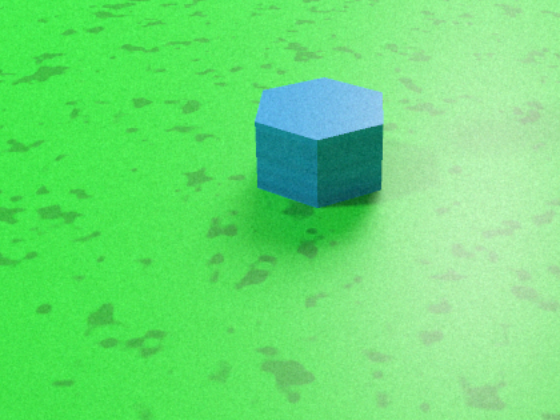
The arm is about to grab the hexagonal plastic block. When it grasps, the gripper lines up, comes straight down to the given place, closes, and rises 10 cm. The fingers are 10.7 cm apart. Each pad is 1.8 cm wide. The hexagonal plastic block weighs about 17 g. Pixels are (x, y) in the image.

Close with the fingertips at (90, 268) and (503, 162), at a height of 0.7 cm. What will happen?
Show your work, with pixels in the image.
Way in: clear.
Between the pads: nothing. They close 0.2 cm to the side of it.
Answer: The fingers miss it, and close on air.
